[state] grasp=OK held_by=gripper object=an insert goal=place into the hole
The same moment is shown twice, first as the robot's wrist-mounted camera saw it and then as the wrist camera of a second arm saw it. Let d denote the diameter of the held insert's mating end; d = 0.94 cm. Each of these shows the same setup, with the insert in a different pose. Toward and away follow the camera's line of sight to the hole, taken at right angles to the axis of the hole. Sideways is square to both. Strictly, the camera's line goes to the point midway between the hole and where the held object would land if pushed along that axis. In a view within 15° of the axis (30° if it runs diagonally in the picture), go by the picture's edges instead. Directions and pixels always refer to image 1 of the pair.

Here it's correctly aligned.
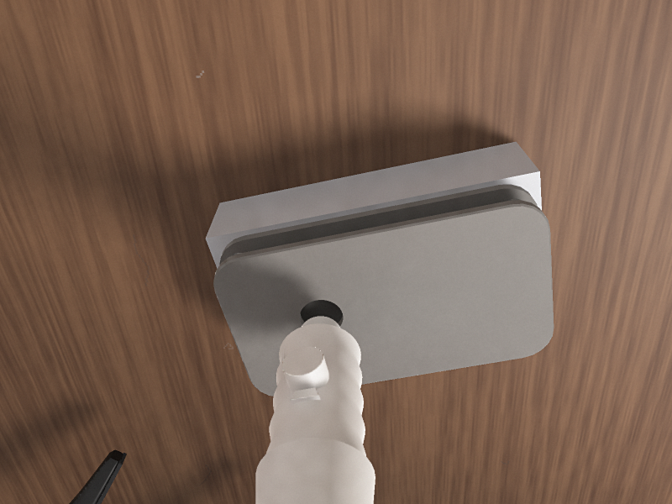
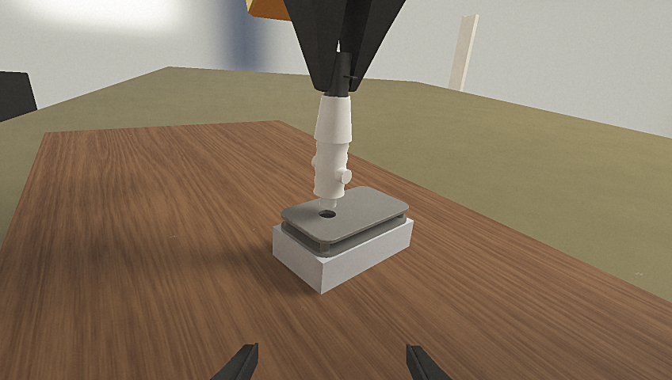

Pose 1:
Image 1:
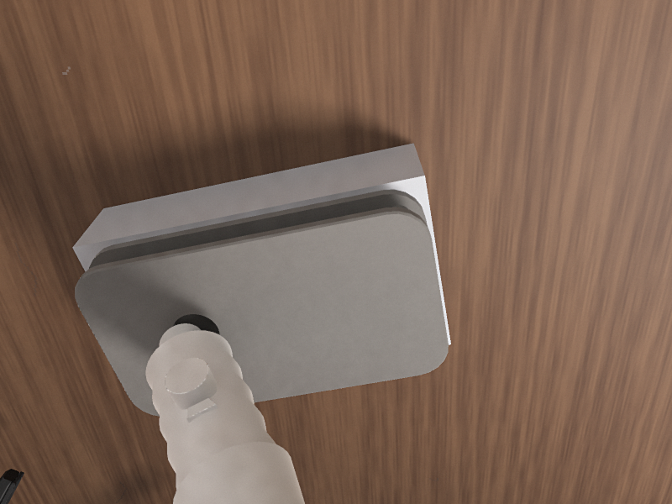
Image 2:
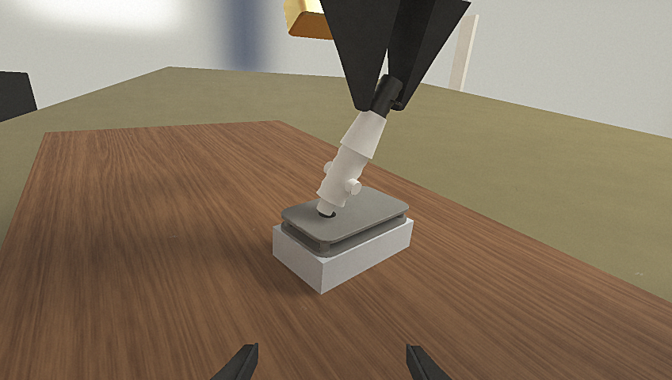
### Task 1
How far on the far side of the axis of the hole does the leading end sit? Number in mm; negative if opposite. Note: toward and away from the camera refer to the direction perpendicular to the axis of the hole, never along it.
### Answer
1

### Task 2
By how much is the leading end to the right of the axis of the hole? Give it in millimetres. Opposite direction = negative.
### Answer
-2

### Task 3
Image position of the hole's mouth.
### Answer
[196, 333]

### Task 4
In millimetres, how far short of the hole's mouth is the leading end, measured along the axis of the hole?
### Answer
2 mm

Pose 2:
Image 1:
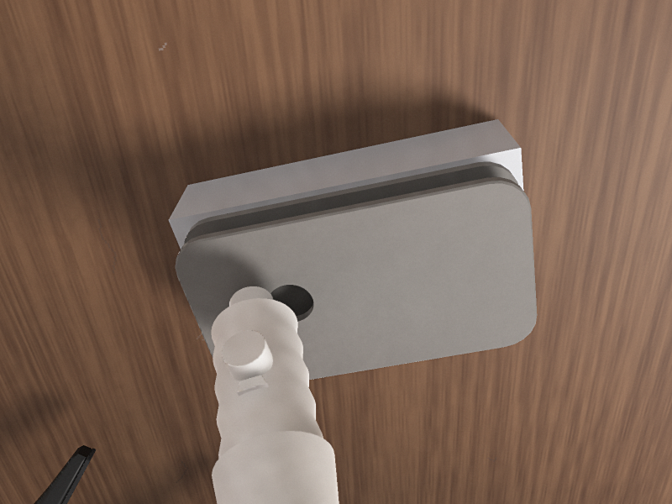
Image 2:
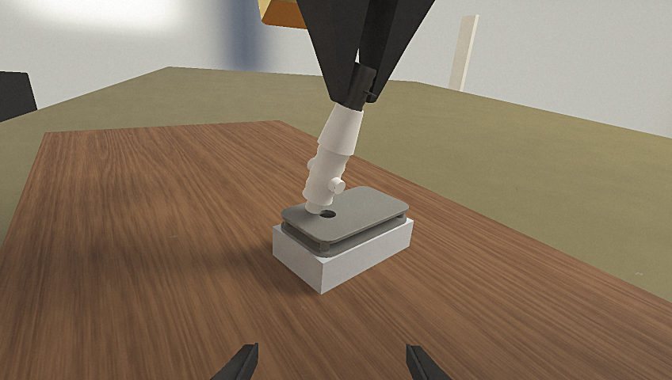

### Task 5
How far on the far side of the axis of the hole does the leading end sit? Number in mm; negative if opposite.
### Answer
-1

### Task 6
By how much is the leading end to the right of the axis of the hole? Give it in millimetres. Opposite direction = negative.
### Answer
-9

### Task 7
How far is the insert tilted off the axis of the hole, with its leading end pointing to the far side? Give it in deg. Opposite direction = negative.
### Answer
-7

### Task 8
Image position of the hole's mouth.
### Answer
[290, 303]

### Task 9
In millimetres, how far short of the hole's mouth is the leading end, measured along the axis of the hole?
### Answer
3 mm

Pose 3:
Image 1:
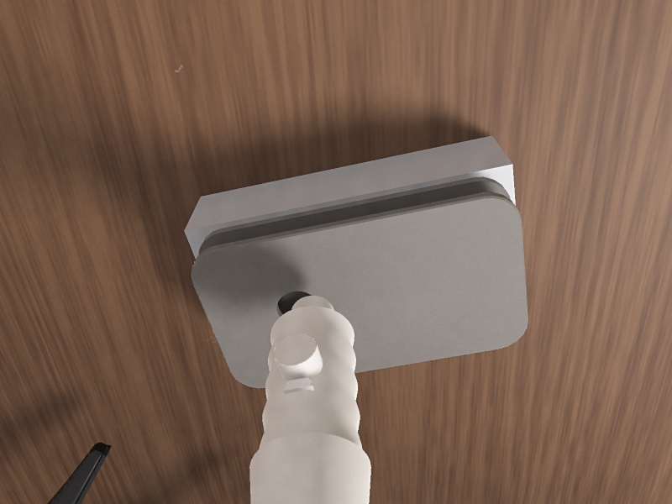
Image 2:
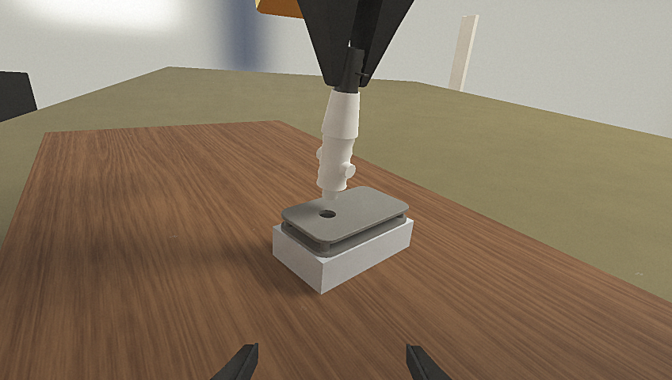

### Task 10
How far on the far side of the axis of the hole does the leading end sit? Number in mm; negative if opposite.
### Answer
-6

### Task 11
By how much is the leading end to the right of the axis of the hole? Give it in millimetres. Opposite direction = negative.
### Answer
3

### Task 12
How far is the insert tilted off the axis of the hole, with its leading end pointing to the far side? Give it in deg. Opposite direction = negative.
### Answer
-5

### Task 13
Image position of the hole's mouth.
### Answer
[298, 308]

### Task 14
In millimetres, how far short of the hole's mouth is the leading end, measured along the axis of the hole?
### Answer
8 mm

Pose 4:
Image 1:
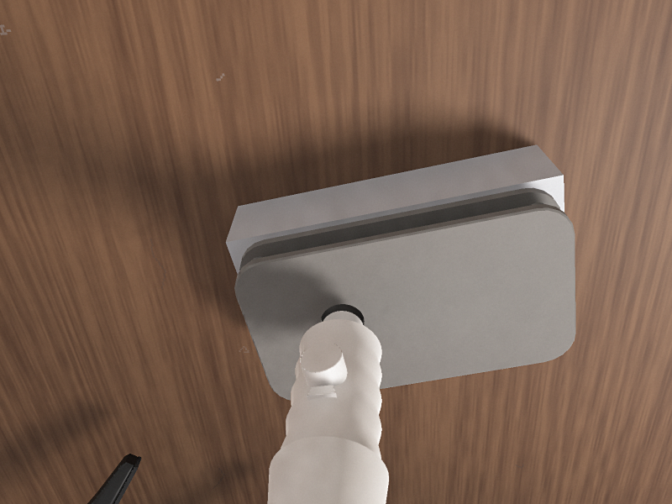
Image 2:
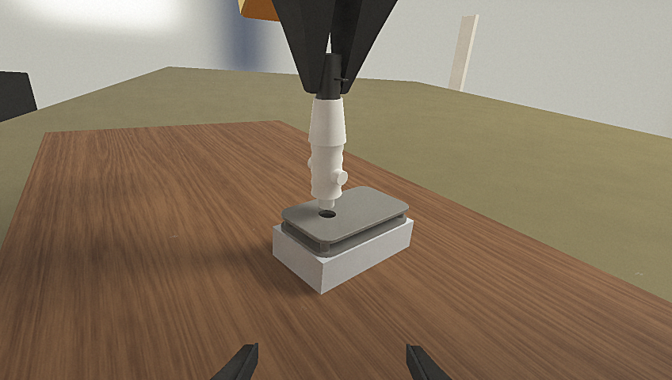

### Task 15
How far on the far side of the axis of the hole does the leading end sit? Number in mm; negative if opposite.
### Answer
-2

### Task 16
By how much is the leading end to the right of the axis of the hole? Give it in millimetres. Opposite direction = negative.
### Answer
0

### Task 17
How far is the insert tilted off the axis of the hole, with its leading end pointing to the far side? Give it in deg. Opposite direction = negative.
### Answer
-1

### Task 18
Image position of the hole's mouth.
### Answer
[342, 321]

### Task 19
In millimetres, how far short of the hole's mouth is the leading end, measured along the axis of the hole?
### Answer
4 mm

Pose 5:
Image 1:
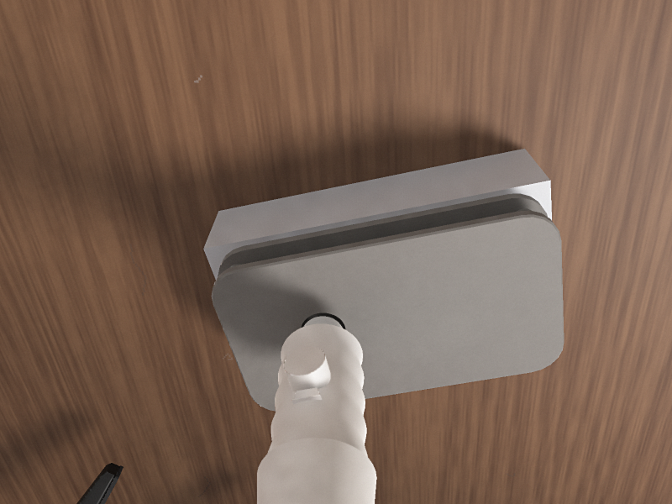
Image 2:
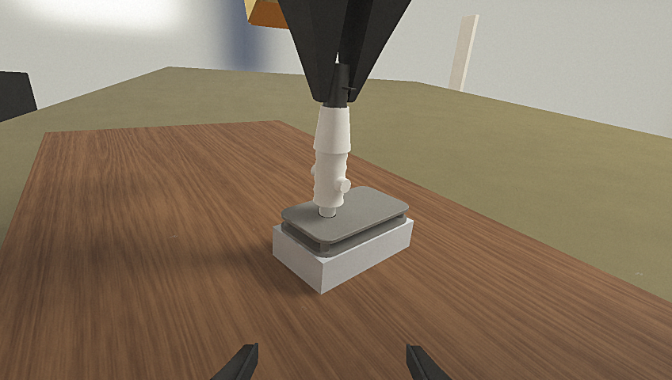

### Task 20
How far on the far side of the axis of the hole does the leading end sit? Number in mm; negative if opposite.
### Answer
0

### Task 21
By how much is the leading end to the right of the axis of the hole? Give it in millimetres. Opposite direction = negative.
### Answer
0

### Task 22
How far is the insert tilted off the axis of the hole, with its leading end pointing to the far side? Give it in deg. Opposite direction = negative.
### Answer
0

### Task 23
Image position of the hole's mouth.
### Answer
[323, 331]

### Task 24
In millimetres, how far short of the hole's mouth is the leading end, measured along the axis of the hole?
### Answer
0 mm
